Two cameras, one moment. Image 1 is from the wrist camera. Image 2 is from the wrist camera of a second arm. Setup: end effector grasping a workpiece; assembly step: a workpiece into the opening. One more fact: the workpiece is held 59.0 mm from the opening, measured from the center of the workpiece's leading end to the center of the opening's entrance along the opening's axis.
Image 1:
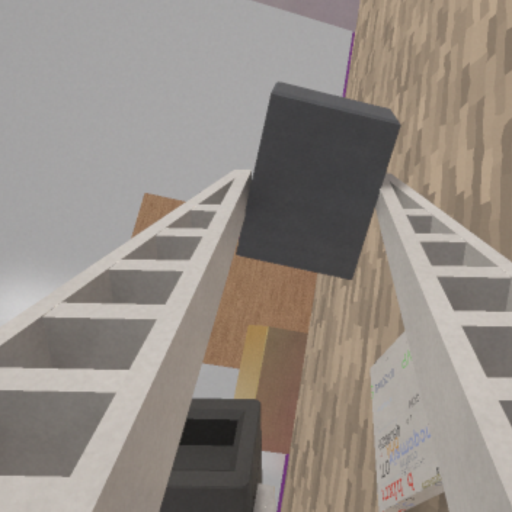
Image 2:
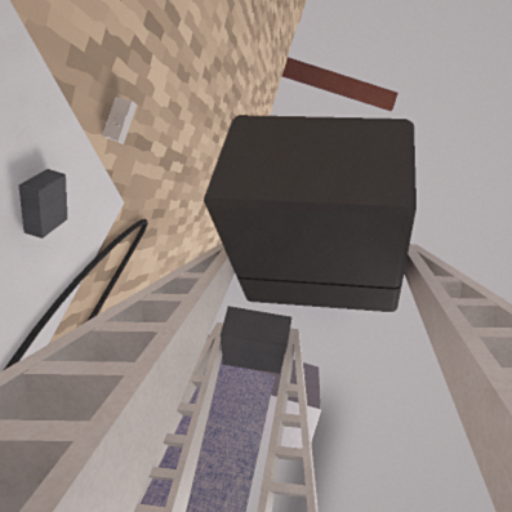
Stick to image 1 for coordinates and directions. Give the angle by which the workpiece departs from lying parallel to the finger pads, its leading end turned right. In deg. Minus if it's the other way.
-13
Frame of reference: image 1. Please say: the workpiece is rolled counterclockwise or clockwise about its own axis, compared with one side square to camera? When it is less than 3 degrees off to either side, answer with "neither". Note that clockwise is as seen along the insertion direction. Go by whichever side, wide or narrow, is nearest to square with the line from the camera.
Counterclockwise
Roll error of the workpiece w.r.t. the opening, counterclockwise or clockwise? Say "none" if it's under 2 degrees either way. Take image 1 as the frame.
none
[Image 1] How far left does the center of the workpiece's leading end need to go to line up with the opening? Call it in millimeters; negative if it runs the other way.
33.3
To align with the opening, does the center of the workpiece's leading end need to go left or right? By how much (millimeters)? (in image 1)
Left, 33.3 mm
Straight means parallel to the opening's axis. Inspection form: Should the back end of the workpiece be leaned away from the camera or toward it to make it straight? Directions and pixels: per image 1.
The back end should be leaned 3° away from the camera.
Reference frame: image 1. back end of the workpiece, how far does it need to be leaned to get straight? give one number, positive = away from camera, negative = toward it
+3°
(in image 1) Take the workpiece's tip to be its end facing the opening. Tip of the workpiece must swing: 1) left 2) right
2
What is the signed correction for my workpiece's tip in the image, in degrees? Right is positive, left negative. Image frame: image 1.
12°
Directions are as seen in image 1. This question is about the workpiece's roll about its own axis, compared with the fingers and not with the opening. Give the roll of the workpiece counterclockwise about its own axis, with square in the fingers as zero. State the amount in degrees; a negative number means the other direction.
0
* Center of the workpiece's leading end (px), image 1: (295, 255)
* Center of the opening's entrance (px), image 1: (178, 437)
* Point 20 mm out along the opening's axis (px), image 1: (173, 382)
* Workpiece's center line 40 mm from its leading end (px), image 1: (334, 106)
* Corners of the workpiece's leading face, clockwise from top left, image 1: (245, 232), (346, 254), (348, 279), (238, 255)
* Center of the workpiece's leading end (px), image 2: (257, 325)
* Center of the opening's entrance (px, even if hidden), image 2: (324, 264)
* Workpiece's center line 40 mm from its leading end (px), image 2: (254, 355)
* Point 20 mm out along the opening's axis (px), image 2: (327, 294)
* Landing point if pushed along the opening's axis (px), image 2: (224, 249)
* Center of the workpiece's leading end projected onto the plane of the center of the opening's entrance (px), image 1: (293, 430)
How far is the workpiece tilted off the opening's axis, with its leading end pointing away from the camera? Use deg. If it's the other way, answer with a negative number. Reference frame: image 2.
-5
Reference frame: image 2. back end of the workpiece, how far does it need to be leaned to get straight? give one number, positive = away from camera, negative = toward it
-5°
